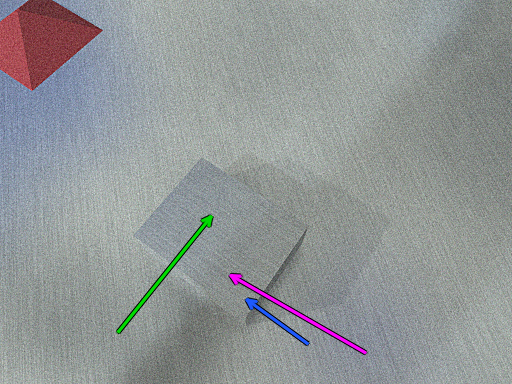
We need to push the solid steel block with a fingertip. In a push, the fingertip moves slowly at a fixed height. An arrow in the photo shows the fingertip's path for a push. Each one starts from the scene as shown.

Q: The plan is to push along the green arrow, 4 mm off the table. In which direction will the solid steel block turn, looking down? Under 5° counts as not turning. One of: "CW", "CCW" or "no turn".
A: CW

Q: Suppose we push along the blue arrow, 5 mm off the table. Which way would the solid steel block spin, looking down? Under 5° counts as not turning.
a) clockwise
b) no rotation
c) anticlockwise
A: a
